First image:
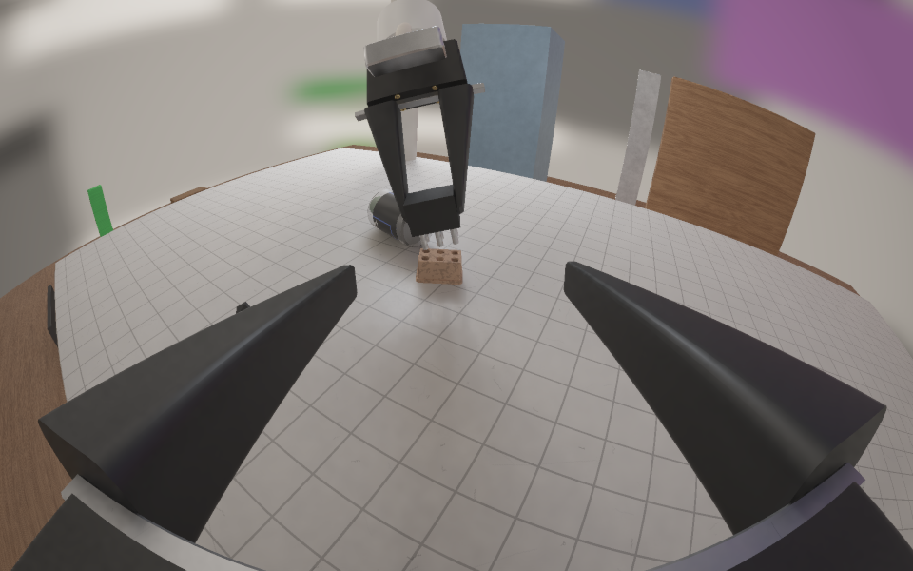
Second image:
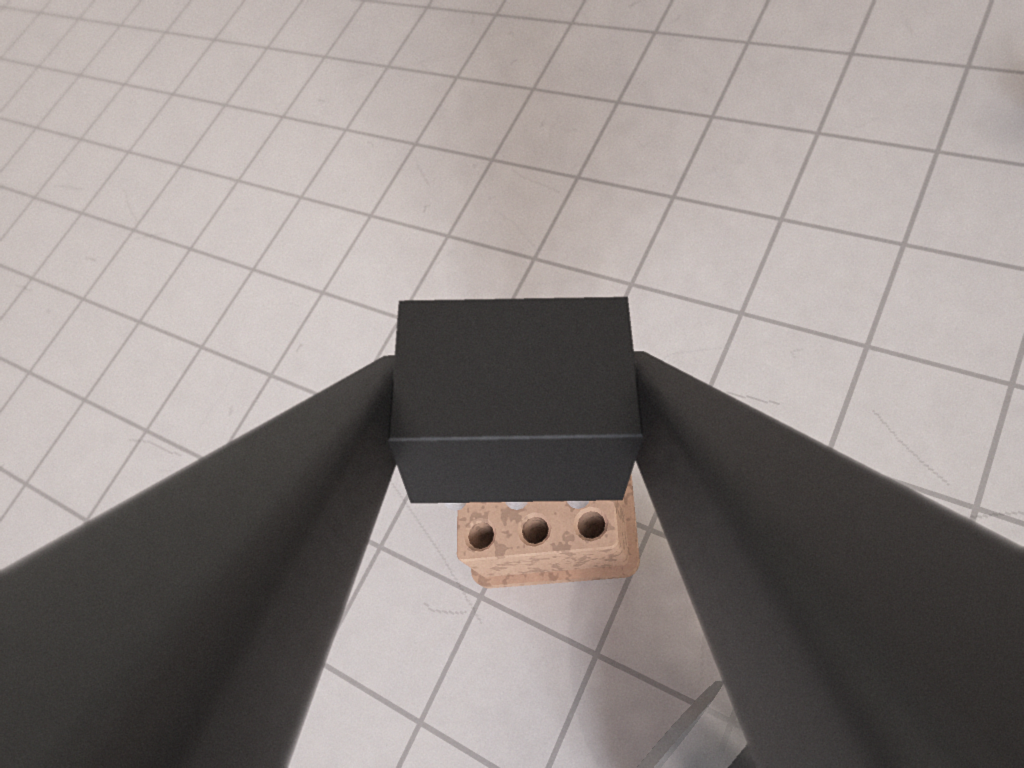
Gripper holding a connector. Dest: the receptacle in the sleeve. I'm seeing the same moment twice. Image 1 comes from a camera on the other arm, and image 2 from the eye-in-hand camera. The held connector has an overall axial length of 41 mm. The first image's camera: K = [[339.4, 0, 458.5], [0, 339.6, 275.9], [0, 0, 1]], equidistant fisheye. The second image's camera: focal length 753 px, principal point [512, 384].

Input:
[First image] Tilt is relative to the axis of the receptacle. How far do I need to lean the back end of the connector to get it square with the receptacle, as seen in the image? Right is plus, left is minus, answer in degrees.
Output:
15°
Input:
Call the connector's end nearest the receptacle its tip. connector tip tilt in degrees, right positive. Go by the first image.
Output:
15
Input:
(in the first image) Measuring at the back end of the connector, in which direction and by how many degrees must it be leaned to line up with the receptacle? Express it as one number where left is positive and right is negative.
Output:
-15°
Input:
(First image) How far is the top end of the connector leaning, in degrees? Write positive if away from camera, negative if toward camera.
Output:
-3°
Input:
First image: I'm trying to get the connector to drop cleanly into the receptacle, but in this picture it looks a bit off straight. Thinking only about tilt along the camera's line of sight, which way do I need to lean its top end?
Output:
Away from the camera
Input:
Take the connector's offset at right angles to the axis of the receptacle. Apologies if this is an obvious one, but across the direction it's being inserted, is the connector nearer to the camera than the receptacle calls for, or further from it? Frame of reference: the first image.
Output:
nearer
